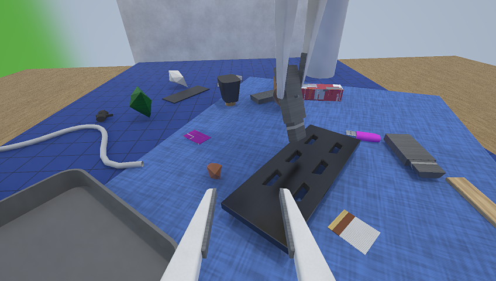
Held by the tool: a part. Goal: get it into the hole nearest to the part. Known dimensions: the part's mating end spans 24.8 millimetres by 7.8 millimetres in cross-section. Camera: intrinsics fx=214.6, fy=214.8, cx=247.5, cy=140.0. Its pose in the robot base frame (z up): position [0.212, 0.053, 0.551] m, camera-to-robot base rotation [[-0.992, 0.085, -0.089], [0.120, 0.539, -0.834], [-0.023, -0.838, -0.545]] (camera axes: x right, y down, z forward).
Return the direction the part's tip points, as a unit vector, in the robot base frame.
[-0.15, 0.41, -0.90]
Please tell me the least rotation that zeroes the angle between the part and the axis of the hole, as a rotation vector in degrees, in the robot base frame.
[-24, -9, 0]
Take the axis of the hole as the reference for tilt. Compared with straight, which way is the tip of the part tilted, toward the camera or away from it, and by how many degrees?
Toward the camera, 20°
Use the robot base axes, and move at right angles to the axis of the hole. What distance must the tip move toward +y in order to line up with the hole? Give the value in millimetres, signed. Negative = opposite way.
1.3
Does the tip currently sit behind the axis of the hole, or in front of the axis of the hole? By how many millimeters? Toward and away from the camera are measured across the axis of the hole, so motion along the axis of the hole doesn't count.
behind, 2.1 mm
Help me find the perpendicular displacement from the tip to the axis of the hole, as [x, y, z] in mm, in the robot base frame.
[2.4, 1.3, 0.0]
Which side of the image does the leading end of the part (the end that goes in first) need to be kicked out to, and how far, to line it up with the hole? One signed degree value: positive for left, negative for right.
17°
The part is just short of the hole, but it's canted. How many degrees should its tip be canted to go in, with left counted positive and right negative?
+17°
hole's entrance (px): (294, 156)
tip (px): (298, 139)
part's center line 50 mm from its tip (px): (289, 88)
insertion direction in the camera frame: [0.02, 0.84, 0.54]
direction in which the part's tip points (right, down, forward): [0.21, 0.96, 0.16]
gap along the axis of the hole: 20.2 mm
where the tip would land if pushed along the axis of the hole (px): (296, 155)
